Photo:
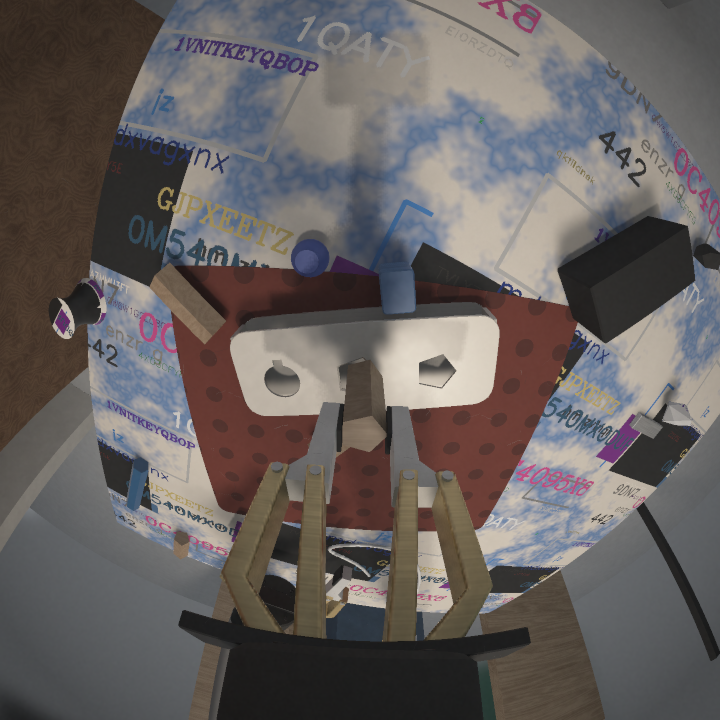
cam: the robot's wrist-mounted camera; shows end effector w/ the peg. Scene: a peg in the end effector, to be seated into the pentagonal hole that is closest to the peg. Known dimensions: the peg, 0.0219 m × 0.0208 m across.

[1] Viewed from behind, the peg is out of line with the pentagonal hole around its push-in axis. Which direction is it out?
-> Clockwise

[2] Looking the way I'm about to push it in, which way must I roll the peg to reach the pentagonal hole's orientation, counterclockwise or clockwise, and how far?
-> Counterclockwise, 7°.
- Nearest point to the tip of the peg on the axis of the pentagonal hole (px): x=357, y=379
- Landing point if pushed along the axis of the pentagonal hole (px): x=363, y=373
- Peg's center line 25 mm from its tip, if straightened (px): x=362, y=399
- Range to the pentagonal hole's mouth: 20.1 cm

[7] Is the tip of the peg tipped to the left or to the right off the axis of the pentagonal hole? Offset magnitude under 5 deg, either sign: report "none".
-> none

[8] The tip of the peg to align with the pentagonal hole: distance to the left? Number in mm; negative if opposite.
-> 3

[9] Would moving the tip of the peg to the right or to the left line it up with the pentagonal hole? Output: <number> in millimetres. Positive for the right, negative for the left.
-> -3

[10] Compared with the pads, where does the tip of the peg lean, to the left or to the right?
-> Left

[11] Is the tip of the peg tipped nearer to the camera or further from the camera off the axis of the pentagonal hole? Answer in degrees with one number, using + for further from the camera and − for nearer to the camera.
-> 2

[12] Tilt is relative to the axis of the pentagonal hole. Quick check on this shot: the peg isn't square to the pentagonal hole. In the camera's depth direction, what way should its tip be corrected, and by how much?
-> Toward the camera, 2°
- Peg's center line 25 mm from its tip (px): x=363, y=398
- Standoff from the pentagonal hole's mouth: 3 mm
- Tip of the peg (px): x=363, y=375
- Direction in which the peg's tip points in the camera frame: [-0.02, -0.44, 0.90]

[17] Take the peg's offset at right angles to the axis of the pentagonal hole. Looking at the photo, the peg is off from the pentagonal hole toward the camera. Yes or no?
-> Yes

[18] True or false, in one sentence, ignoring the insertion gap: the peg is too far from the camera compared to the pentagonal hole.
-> False, it is not too far from the camera.
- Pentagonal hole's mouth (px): x=357, y=377
